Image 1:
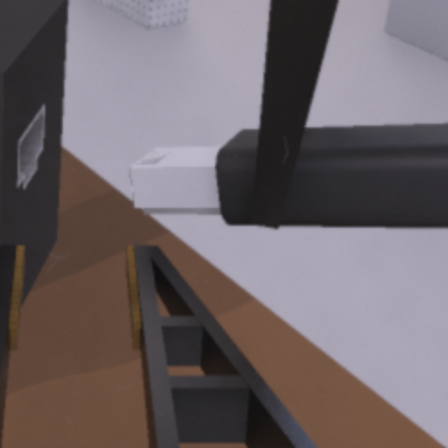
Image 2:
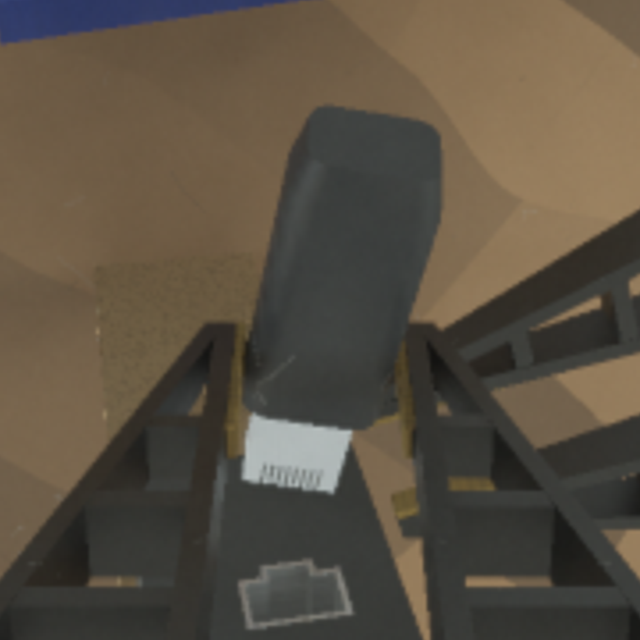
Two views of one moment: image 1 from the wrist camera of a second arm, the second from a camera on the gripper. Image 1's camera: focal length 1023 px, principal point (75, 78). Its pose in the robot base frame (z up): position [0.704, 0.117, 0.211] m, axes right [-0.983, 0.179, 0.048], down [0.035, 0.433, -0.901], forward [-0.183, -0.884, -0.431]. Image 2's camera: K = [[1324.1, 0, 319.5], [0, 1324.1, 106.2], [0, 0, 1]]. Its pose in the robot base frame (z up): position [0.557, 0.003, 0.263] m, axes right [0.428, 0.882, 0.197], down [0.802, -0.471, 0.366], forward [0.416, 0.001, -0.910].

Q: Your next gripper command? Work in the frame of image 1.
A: Tilt the held item's tail end 10° toward the bottom of the picture and 15° to the far side, pivoting on its tip. Twist it 11° counterclockwise, as seen from its tail end. Shift the held item 1.8 mm toward the top of the picture and 1.4 mm to the near side. Then push it straight in.
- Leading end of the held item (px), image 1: (144, 176)
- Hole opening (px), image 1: (31, 145)
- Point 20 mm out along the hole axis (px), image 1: (148, 166)
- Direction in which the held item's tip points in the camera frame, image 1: [-0.89, 0.05, 0.44]
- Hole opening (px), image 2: (294, 597)
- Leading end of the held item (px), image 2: (289, 466)
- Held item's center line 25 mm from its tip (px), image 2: (325, 331)
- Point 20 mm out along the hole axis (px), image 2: (294, 472)
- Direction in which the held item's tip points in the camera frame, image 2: [-0.18, 0.79, 0.59]
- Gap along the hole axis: 19.4 mm
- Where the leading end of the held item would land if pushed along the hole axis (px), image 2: (289, 586)
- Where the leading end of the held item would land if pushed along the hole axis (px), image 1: (31, 155)
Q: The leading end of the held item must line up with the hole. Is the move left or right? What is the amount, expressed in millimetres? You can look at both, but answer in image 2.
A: 0.7 mm right
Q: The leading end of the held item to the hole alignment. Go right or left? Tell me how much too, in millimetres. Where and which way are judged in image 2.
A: 0.7 mm right
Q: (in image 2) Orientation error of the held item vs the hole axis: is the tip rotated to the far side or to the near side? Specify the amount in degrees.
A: 15° to the far side
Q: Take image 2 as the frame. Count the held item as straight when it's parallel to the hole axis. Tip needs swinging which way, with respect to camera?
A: Toward the camera.
